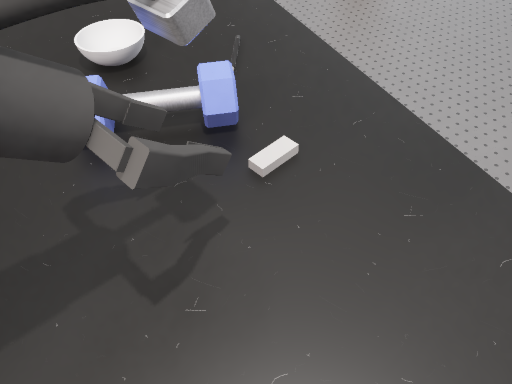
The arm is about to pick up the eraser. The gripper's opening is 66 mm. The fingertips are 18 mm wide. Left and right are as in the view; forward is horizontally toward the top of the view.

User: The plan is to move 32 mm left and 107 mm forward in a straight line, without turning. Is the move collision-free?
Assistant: Yes
